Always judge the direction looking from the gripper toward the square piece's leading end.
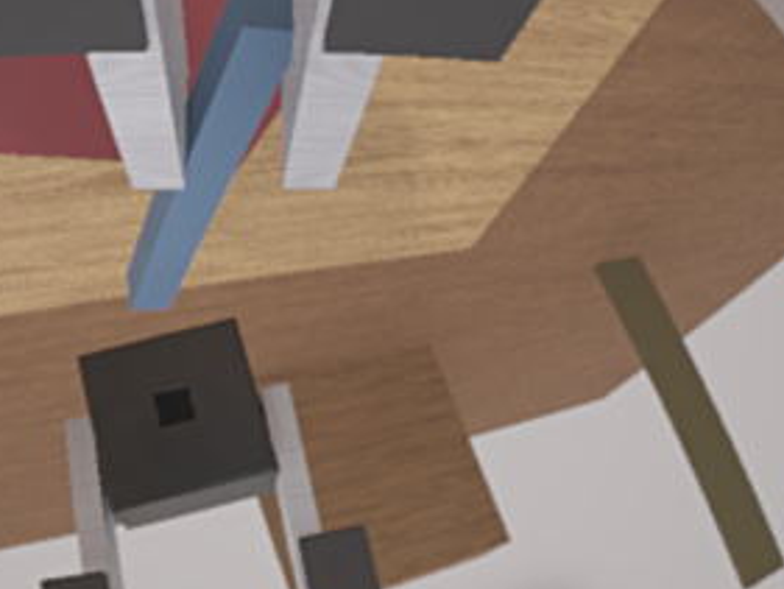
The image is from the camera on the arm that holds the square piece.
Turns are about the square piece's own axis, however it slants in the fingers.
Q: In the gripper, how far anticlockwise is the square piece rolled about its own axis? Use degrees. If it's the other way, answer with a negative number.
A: 10
